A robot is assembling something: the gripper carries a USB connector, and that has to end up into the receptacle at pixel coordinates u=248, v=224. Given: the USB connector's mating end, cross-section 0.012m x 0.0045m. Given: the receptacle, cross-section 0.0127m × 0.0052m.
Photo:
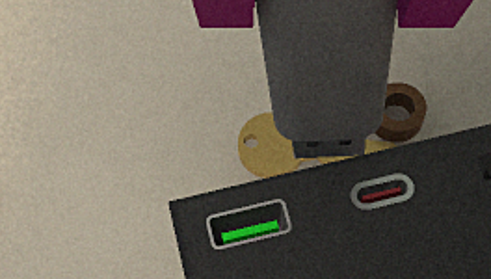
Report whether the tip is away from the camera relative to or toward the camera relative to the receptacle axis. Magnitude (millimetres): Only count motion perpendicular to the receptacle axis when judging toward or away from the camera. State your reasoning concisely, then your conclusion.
Tip at (328, 145), receptacle at (248, 224)
Gap along the axis ≈ 2.2 mm
Pushed straight in, it lands at (327, 151)
Its miss has a component of 74.6 px away from the camera
Scale that way ≈ 5.38 px/mm
Offset = 74.6 / 5.38 = 13.9 mm
=> 13.9 mm away
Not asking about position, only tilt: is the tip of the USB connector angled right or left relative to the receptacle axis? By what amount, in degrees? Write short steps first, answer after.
Tip at (328, 145)
30 mm back along its center line: (327, 52)
If it were straight, that would be at (340, 49)
The difference has a component of 13.6 px left
At about 7.38 px/mm, that's 13.6 / 7.38 = 1.8 mm
Its top leans asin(1.8 / 30) = 3° that way, so its tip points right
=> 3° right
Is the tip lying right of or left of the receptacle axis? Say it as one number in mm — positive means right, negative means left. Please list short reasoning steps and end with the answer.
Tip at (328, 145), receptacle at (248, 224)
Gap along the axis ≈ 2.2 mm
Pushed straight in, it lands at (327, 151)
Its miss has a component of 77.4 px right
Scale that way ≈ 5.86 px/mm
Offset = 77.4 / 5.86 = 13.2 mm
=> +13.2
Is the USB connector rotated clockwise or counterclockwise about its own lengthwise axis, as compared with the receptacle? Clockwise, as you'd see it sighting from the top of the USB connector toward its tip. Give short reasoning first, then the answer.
Across its tip, its midline runs from (293, 147) to (363, 143)
Matched to the receptacle, that would run from (294, 154) to (362, 136)
So it's rolled about 13° clockwise
=> clockwise
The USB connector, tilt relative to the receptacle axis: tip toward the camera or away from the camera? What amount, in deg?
1° away
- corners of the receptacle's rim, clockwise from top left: (208, 218), (281, 201), (289, 229), (215, 247)
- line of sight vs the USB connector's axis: 25°
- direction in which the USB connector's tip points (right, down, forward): [0.12, 0.34, 0.93]
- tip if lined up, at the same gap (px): (248, 219)
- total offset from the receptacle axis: 19.1 mm
